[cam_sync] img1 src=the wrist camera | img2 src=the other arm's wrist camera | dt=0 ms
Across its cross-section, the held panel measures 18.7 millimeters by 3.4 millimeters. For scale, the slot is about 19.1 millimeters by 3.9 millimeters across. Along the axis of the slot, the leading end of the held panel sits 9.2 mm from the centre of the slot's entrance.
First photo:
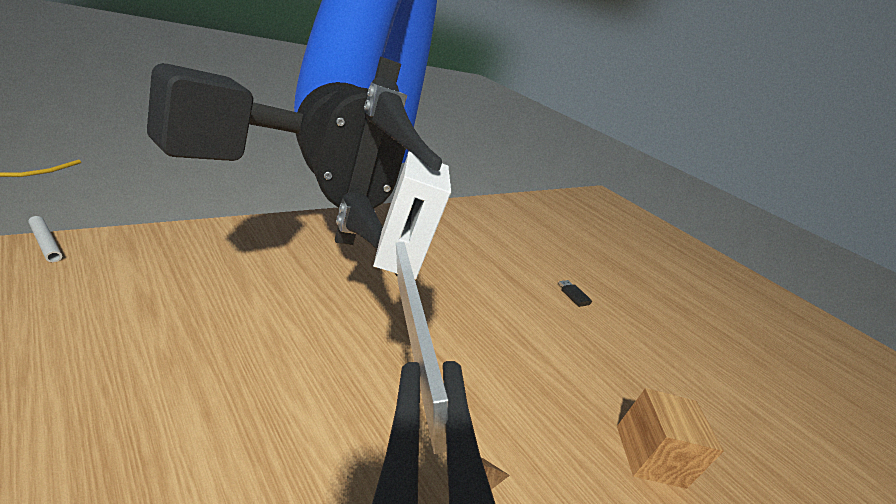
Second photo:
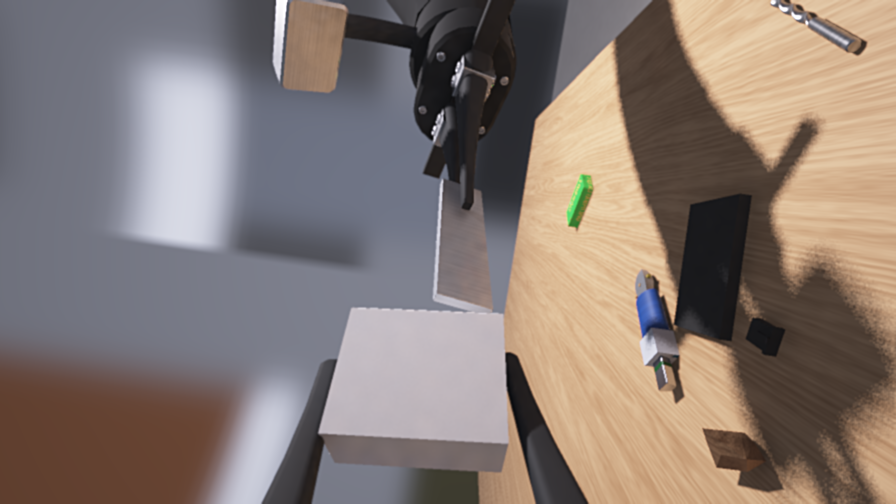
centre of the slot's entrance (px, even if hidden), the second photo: [412, 326]
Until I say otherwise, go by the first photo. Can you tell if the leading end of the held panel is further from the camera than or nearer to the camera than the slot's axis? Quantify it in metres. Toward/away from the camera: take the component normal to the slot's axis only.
0.014 m further
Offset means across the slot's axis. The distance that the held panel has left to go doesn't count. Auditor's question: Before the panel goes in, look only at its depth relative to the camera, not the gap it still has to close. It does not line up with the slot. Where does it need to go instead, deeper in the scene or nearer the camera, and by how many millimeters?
Nearer the camera, 14 mm
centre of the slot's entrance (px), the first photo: [411, 220]
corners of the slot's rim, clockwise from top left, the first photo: [414, 198], [424, 201], [408, 242], [399, 239]
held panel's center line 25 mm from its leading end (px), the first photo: [409, 298]
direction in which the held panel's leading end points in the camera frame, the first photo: [-0.21, -0.48, 0.85]
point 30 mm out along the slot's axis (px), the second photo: [422, 253]
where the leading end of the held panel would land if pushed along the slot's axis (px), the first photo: [402, 251]
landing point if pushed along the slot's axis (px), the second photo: [462, 330]
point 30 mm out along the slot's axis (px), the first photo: [408, 256]
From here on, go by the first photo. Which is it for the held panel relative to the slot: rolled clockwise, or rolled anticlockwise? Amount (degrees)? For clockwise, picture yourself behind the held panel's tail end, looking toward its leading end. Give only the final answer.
20 degrees anticlockwise
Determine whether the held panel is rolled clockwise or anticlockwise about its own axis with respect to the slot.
anticlockwise
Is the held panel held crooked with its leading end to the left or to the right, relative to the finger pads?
left
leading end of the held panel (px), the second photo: [463, 305]
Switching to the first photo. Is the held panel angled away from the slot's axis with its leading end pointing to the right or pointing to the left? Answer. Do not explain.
left
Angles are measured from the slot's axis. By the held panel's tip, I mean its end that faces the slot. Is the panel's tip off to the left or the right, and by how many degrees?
The left, 11°
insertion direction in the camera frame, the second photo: [-0.06, 0.71, -0.70]
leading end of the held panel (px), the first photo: [400, 262]
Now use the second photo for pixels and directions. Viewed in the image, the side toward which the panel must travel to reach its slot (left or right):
Left
